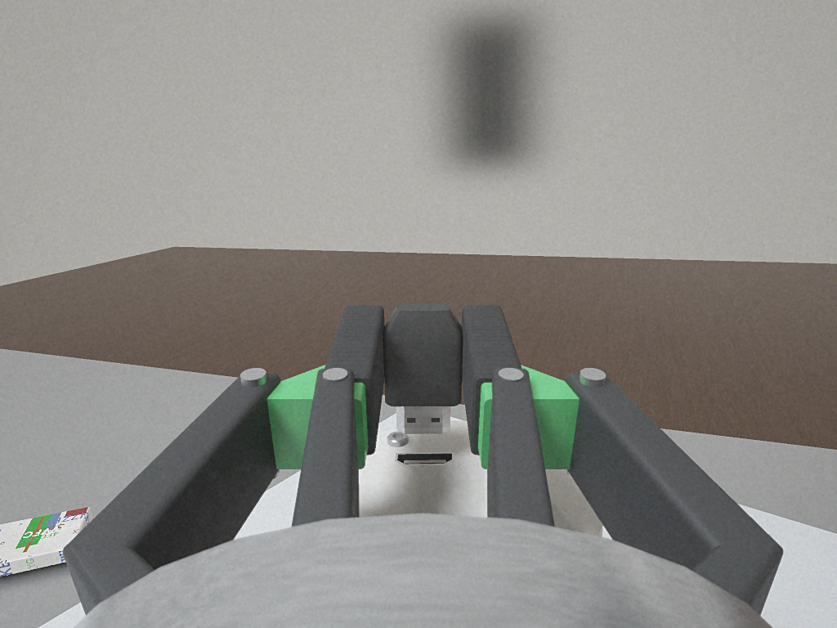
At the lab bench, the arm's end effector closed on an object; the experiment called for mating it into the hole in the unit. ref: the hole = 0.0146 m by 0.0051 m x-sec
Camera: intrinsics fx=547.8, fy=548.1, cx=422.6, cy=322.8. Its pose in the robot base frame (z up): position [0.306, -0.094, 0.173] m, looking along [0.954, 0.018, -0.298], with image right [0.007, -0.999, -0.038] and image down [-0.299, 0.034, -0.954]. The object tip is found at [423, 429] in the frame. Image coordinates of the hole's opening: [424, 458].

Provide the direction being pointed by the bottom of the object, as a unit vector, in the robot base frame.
[0.07, 0.03, -1.00]
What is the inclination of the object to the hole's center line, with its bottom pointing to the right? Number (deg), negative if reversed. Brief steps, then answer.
Bottom at [423, 429]
30 mm back along its center line: [422, 323]
If it were straight, that would be at [418, 320]
The difference has a component of 3.8 px to the right
At about 4.11 px/mm, that's 3.8 / 4.11 = 0.9 mm
Its top leans asin(0.9 / 30) = 2° that way, so its bottom points to the left
Answer: -2
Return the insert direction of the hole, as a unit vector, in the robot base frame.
[0.00, 0.00, -1.00]
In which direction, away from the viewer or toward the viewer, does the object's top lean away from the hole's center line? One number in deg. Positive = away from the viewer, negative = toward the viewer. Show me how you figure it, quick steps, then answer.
If it were straight, the object would be seen about 62° from end-on
It's seen about 57° from end-on
Its top leans 62 - 57 = 5° toward the viewer, so its bottom points away from the viewer
Answer: -5
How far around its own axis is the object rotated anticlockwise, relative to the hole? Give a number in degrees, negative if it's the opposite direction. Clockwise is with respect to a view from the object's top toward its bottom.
+2
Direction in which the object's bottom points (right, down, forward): [0.01, 0.93, 0.37]
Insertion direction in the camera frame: [0.04, 0.95, 0.30]
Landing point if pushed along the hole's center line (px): [424, 459]
